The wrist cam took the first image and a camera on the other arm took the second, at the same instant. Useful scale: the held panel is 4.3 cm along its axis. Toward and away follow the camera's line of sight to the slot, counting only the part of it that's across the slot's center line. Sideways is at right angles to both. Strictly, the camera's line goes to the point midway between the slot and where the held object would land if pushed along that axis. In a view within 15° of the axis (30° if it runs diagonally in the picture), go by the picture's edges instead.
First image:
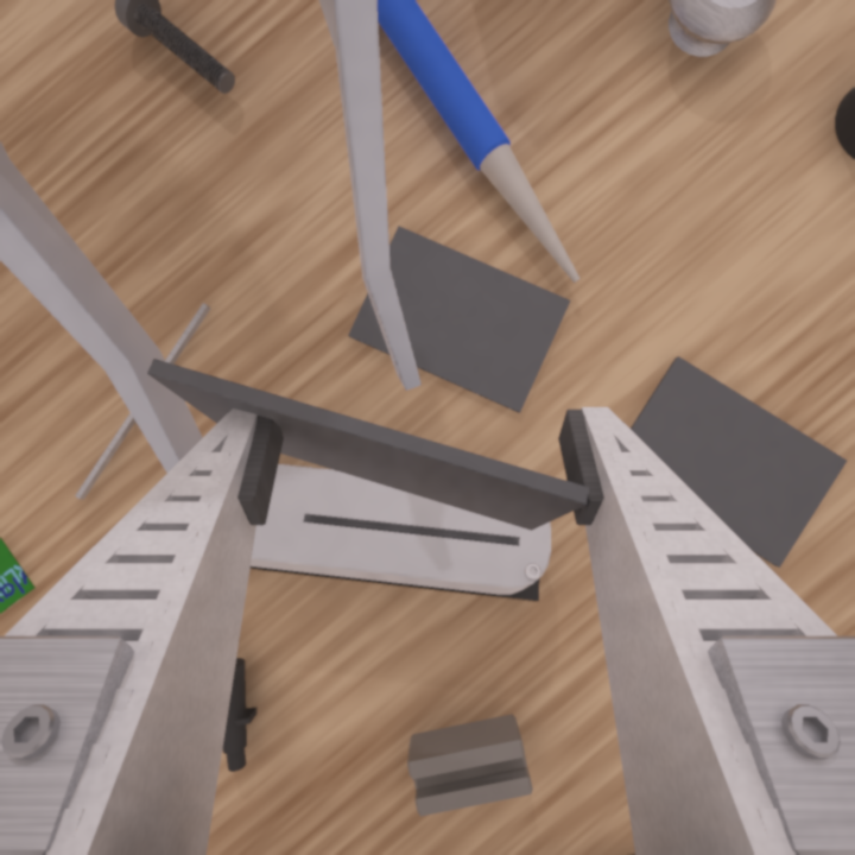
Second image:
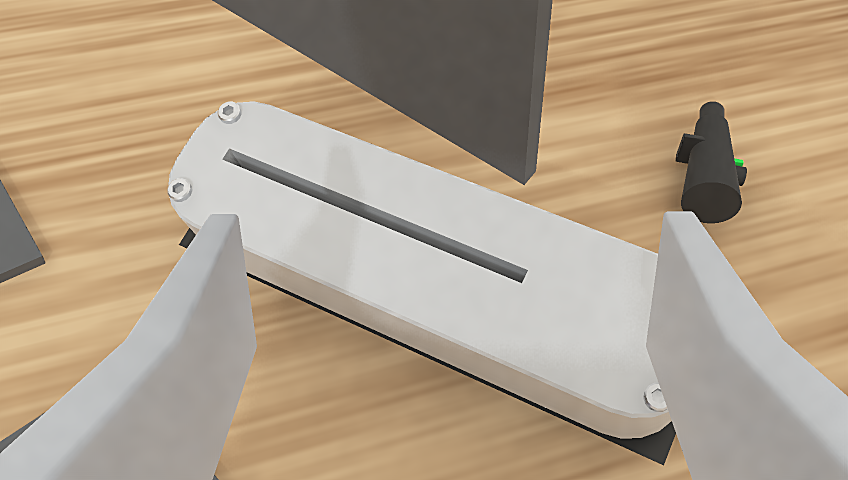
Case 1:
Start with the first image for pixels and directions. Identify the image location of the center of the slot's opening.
(410, 529)

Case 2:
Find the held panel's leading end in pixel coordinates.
(385, 479)

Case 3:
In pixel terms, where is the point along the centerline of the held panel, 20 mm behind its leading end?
(376, 461)

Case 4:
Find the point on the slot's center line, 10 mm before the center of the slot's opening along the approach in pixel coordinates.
(410, 522)

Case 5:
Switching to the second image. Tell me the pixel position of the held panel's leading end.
(328, 60)

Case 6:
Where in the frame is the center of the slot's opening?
(366, 211)

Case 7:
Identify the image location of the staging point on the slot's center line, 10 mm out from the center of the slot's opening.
(356, 188)

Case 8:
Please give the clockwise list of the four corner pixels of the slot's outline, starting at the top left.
(229, 148), (527, 270), (521, 283), (222, 159)

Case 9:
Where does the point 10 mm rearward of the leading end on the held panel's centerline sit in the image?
(315, 7)

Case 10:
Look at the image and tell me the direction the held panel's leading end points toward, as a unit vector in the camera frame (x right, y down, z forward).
[0.06, 0.49, 0.87]

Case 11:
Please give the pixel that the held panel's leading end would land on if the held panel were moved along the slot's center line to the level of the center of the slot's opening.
(389, 219)

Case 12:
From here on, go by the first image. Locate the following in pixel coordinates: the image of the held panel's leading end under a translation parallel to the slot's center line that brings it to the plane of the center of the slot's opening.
(395, 528)

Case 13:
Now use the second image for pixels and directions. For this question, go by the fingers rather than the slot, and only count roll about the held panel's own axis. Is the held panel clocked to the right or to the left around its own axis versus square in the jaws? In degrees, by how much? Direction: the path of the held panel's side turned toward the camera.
17° left

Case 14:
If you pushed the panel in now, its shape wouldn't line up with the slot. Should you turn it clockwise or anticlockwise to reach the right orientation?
Turn it anticlockwise.

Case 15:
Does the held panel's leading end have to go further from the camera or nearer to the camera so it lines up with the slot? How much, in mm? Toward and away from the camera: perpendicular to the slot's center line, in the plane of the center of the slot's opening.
3 mm further

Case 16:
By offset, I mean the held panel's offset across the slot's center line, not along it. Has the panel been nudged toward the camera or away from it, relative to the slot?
Toward it

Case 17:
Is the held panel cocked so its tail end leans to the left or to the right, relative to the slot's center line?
Right

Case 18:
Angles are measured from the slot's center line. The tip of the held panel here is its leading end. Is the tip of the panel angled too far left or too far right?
Too far left

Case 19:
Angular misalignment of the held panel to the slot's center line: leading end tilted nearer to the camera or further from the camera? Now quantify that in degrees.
4° nearer

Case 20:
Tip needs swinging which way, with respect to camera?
Away from the camera.

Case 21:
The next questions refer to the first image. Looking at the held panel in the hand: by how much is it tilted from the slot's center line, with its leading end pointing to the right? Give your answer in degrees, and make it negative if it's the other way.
+1

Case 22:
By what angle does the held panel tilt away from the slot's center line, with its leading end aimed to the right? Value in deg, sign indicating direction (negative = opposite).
+1
